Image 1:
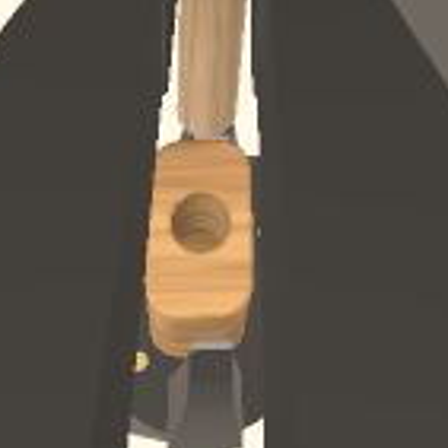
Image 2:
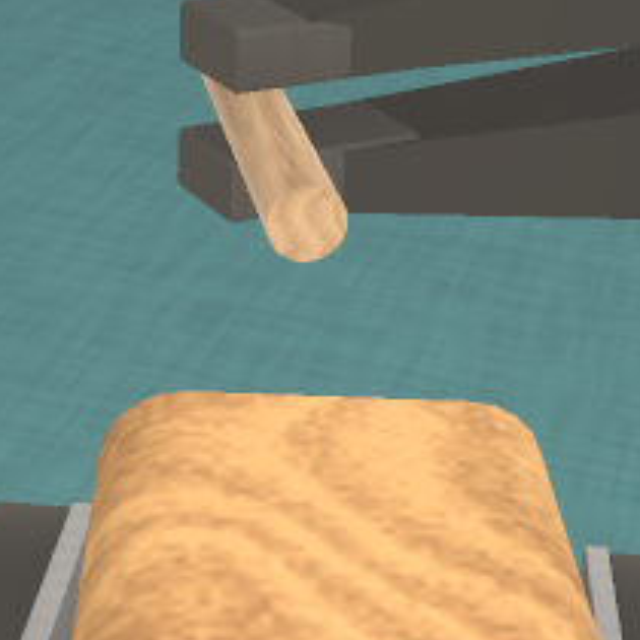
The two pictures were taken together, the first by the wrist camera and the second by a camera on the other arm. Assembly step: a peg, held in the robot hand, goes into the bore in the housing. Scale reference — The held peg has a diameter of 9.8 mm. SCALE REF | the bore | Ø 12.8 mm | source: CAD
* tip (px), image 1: (206, 110)
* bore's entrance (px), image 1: (201, 220)
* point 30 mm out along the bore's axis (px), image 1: (203, 171)
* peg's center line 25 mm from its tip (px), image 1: (211, 20)
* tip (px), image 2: (307, 224)
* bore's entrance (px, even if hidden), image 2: (314, 511)
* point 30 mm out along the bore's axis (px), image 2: (302, 350)
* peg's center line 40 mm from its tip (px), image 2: (255, 114)
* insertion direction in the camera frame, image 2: [0.15, 0.37, -0.92]
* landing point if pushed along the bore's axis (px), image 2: (334, 512)
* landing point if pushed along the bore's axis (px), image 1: (201, 229)
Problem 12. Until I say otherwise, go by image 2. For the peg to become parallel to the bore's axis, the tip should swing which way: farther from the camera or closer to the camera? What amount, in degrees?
closer, 1 deg
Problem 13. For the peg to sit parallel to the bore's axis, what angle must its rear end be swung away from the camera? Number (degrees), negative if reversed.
1
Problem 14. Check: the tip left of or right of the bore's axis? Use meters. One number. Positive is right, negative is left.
0.002
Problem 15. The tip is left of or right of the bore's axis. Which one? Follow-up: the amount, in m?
right, 0.002 m
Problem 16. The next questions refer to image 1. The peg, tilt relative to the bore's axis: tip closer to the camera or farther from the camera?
closer
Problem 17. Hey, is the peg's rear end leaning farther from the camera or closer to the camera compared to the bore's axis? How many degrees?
farther, 8 deg
